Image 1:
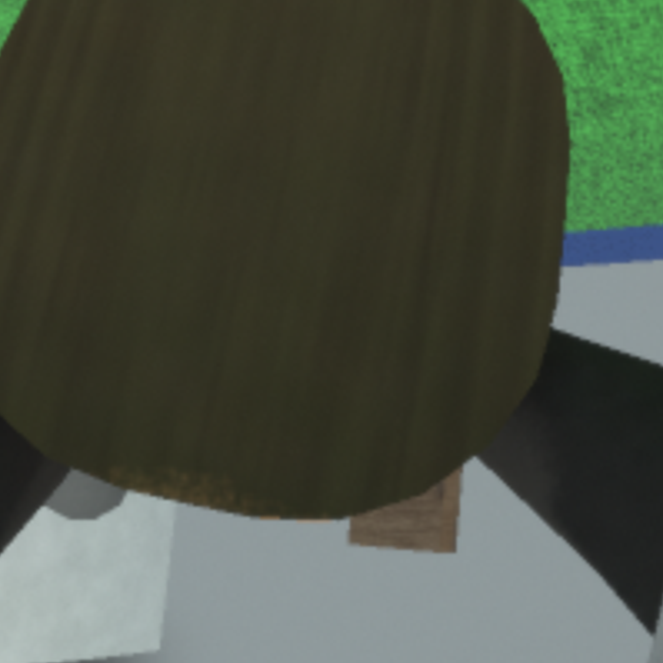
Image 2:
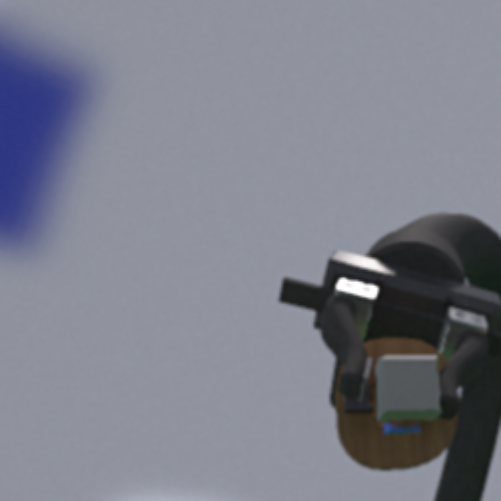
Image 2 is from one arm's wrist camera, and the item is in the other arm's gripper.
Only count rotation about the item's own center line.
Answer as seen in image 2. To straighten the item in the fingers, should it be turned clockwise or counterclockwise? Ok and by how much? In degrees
15° clockwise

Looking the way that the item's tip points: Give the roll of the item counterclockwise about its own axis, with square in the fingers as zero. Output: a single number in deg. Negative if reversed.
-15

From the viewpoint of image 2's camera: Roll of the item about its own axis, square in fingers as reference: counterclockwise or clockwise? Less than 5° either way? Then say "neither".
counterclockwise

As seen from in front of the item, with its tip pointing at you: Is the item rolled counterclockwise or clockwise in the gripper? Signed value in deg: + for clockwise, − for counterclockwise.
-15
